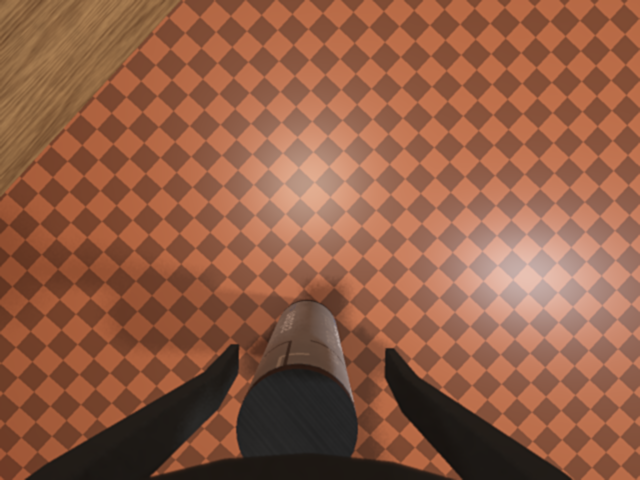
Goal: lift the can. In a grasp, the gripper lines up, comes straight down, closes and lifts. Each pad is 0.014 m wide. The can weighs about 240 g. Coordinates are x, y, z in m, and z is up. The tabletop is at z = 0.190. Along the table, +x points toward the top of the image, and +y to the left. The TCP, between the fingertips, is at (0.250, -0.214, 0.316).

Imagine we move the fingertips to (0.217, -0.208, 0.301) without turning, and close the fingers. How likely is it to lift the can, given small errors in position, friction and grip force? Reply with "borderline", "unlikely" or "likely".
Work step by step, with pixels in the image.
Open fingertips: (235, 411) and (365, 413)
Their height above the table: 0.111 m
Way in: clear.
The fingers overlap it by 0.023 m from their tips.
Width at the pads: 0.052 m
Once gripped, the pads press on it about 5° from head-on.
Weight: about 240 g
Center of mass: (303, 361), 0.007 m horizontally from the middle of where it's gripped
The pads can hold that.
Answer: likely

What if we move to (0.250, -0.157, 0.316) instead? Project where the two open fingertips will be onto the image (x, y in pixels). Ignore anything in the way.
(112, 360) and (260, 363)

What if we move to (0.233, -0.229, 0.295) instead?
(276, 374) and (401, 377)

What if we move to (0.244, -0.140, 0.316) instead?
(75, 374) and (223, 377)
